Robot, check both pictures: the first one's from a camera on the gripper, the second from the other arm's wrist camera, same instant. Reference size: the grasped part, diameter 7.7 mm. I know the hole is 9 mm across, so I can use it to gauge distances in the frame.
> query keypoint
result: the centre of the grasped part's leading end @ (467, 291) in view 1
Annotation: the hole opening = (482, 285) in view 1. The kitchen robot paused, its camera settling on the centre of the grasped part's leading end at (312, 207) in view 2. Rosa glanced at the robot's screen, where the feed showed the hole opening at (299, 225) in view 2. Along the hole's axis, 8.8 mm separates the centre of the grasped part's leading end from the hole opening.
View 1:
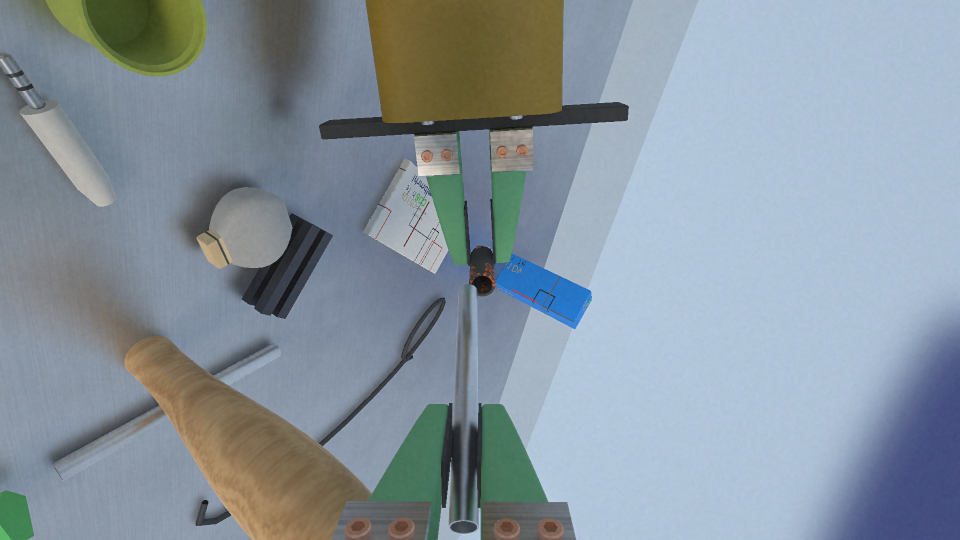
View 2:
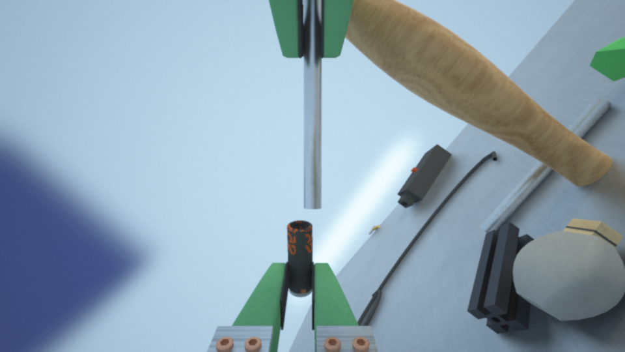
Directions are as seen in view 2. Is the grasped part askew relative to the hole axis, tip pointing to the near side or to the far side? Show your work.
If it were straight, the grasped part would be seen about 69° from end-on
It's seen about 82° from end-on
Its tail end leans 82 - 69 = 13° to the far side, so its tip points to the near side
So: Near side
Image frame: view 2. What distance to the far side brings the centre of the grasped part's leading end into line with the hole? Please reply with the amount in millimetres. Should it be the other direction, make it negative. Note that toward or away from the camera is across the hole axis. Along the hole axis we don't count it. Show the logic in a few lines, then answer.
View 2: tip at (312, 207), hole at (299, 225)
View 1: tip at (467, 291), hole at (482, 285)
Let g be the gap along the axis, d the offset away from view 2's camera, and s the offset to the right in view 2
s ≈ 5.8 mm
In view 2 it looks 7.1 mm out along the axis: 0.91 g + 0.42 d - 0.01 s = 7.1
In view 1 it looks 2.5 mm out along the axis: 0.44 g + 0.89 d + 0.07 s = 2.5
Solving: g = 8.8 mm, d = -2.0 mm
So: 2.0
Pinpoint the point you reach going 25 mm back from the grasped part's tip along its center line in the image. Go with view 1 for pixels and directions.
(467, 335)
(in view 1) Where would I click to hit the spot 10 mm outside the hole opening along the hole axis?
(482, 295)
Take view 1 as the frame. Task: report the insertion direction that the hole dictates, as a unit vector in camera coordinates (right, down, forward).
[0.00, -0.41, 0.91]
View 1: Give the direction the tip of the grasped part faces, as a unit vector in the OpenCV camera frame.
[-0.01, -0.61, 0.79]
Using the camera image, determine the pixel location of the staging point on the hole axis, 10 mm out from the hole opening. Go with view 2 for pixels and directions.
(299, 203)
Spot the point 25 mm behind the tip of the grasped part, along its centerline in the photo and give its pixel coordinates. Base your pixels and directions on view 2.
(312, 149)
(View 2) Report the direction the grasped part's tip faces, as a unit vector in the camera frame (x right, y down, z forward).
[0.00, 1.00, 0.04]
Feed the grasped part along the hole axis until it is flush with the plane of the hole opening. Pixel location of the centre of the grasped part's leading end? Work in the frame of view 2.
(312, 226)
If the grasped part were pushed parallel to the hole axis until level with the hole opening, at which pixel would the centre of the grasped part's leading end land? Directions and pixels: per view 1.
(468, 282)
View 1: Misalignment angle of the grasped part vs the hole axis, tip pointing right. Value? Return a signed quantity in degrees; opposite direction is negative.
-1
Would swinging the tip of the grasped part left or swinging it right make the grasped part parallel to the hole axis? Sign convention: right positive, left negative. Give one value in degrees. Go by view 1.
1
